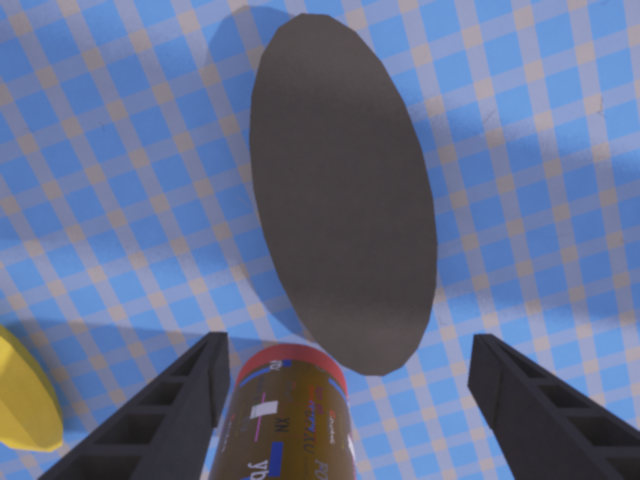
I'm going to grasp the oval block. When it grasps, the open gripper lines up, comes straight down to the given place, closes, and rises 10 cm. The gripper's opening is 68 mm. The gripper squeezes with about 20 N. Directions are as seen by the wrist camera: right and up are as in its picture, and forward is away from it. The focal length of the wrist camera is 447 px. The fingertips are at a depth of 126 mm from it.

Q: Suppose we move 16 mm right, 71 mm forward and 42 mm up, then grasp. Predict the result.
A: A finger hits the oval block on the way in.

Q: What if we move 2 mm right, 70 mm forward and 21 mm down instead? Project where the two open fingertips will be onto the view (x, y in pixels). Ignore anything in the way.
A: [267, 364] and [422, 364]

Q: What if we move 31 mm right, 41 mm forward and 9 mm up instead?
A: [333, 306] and [514, 308]

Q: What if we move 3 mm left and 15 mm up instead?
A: [220, 306] and [460, 308]
